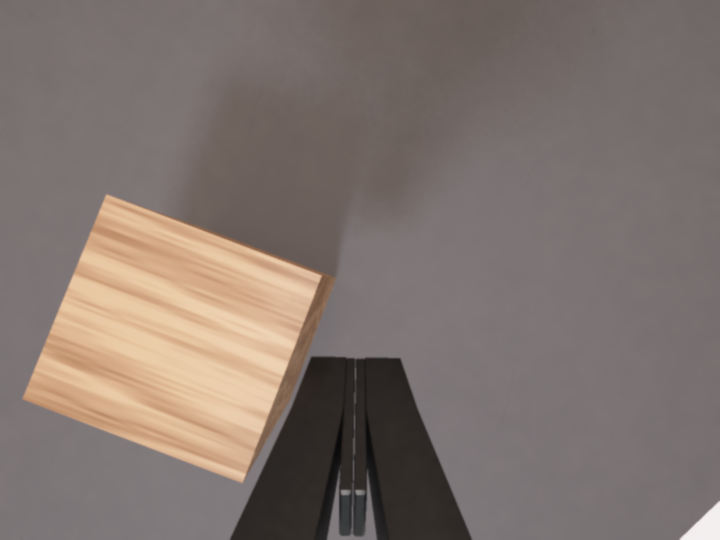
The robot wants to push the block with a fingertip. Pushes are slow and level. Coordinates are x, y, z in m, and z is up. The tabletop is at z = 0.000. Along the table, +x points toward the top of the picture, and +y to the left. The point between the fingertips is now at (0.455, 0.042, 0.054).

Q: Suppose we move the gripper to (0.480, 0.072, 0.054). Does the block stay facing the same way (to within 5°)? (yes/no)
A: no

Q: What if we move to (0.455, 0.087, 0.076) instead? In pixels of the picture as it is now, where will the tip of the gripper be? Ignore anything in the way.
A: (136, 407)

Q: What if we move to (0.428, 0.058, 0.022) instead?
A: (310, 424)

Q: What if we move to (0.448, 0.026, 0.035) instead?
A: (403, 380)
